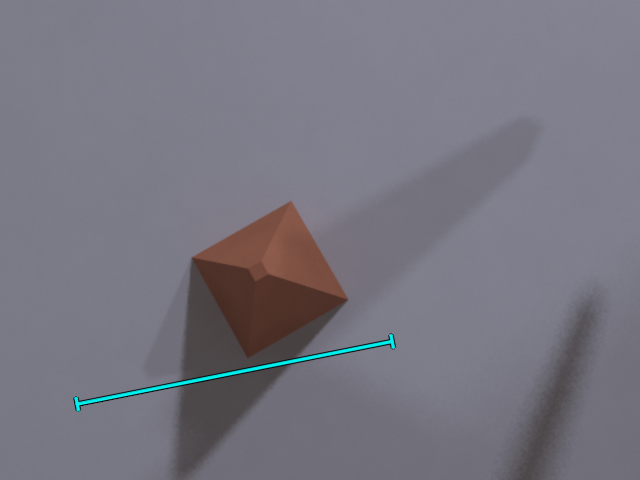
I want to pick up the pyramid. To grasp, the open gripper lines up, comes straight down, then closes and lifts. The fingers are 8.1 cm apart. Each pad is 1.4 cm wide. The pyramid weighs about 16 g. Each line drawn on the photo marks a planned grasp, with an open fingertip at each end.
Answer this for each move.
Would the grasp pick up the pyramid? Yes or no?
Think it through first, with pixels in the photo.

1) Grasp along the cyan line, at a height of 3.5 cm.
Open fingertips: (77, 404) and (392, 341)
Way in: clear.
Between the pads: nothing. They close 1.4 cm to the side of it.
Answer: No
